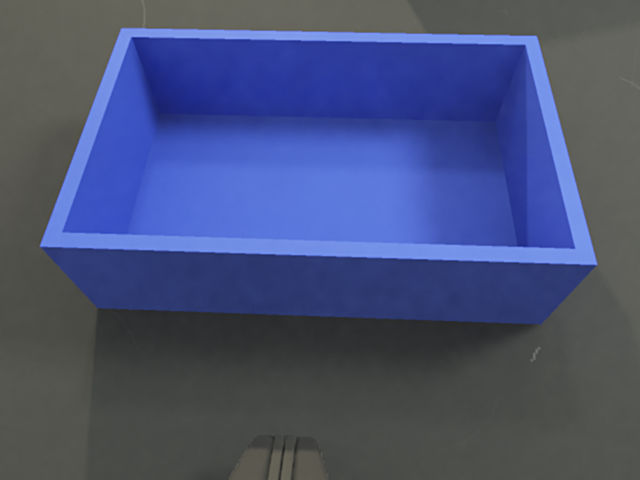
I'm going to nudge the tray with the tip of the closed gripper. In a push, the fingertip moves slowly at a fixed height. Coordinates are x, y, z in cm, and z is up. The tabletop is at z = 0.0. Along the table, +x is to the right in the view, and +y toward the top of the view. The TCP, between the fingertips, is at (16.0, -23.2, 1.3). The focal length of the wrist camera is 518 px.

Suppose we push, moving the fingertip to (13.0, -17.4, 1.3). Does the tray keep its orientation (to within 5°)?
No
